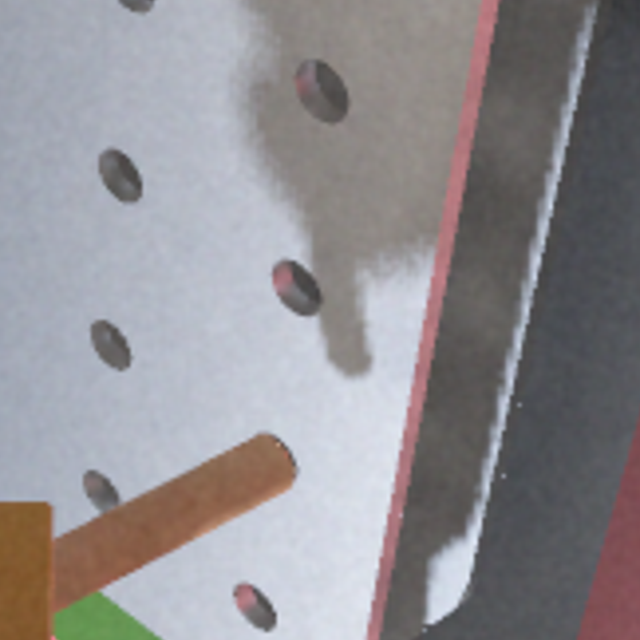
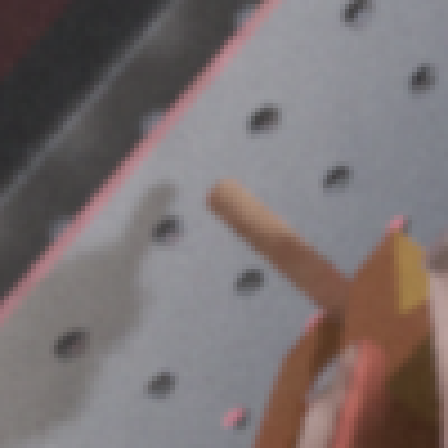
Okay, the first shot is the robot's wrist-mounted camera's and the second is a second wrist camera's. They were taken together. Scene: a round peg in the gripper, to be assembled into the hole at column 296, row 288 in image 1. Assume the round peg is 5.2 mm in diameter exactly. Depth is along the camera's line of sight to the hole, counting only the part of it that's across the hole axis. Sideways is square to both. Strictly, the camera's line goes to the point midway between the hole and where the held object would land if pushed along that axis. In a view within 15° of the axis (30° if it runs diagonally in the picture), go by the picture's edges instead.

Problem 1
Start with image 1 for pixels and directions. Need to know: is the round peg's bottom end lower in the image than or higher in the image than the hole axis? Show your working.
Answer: Tip at [277, 460], hole at [296, 288]
Gap along the axis ≈ 8.5 mm
Pushed straight in, it lands at [343, 409]
Its miss has a component of 125.8 px down in the image
Scale that way ≈ 12.03 px/mm
Offset = 125.8 / 12.03 = 10.5 mm
Final answer: lower
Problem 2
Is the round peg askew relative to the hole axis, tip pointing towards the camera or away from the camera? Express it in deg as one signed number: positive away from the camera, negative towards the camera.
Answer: -7
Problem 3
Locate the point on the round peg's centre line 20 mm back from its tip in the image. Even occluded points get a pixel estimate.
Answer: [75, 564]
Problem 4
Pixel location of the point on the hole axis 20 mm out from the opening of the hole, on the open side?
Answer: [129, 405]
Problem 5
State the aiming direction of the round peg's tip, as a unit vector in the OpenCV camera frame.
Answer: [0.82, -0.37, 0.43]
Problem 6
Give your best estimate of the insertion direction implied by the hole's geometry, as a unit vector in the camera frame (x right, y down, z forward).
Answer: [0.70, -0.45, 0.56]
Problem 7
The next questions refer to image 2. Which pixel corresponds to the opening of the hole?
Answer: [169, 232]
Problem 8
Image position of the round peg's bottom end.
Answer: [219, 193]
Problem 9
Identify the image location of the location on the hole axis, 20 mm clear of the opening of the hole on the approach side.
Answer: [245, 314]
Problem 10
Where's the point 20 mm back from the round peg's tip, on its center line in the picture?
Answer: [321, 282]
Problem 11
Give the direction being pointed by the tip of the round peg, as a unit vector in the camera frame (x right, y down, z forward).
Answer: [-0.71, -0.53, 0.46]
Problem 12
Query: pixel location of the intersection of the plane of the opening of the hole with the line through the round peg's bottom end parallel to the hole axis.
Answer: [187, 160]
